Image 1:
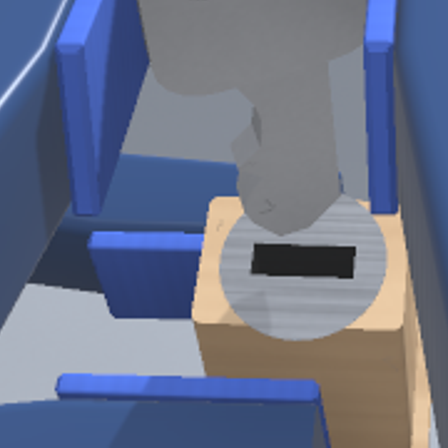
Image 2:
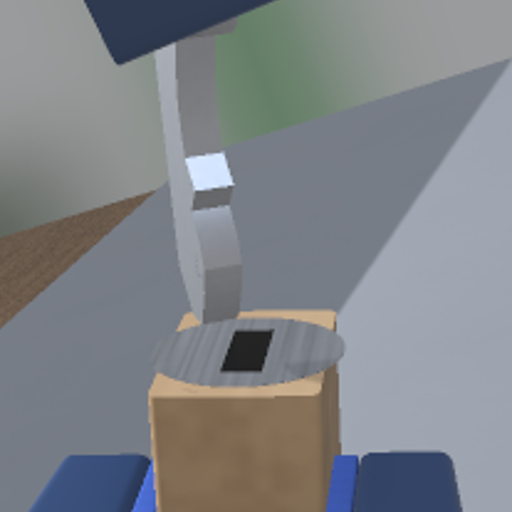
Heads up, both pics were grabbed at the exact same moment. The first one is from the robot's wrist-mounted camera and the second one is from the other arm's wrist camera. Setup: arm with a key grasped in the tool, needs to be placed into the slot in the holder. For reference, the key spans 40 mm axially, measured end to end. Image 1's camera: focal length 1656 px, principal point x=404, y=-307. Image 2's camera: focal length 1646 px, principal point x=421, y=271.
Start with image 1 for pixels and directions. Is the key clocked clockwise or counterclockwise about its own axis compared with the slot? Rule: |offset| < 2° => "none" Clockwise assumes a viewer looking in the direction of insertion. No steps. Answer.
counterclockwise

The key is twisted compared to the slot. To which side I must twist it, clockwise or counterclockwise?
Clockwise

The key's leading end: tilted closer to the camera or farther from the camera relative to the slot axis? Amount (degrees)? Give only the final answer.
closer, 3°

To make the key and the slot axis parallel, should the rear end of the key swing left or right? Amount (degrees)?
left, 1°

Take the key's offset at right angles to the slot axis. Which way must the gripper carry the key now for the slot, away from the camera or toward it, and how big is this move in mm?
Toward the camera, 2.3 mm.

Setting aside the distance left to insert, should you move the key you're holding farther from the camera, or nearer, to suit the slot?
Nearer

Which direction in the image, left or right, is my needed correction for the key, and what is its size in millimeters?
Right, 0.6 mm

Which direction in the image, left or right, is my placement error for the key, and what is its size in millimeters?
Left, 0.6 mm
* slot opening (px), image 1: x=303, y=260
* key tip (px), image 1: x=290, y=219
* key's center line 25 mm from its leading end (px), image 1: x=265, y=28
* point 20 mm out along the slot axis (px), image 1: x=284, y=126
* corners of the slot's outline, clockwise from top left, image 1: x=254, y=243, x=356, y=246, x=353, y=278, x=249, y=275
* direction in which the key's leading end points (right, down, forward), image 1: [0.03, 0.79, 0.61]
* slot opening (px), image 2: x=247, y=350
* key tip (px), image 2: x=215, y=316
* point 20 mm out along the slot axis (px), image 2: x=233, y=89
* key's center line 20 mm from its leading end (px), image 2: x=186, y=48
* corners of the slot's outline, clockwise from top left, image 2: x=234, y=330, x=274, y=330, x=261, y=372, x=219, y=373
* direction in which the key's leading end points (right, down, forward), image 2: [0.07, 0.95, 0.31]
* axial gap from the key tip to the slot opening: 0.32 cm
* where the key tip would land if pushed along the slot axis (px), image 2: x=218, y=356
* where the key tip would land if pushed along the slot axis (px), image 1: x=293, y=239

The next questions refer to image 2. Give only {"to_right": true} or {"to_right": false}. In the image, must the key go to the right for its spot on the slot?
{"to_right": true}

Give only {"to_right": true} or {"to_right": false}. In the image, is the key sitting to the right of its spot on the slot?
{"to_right": false}
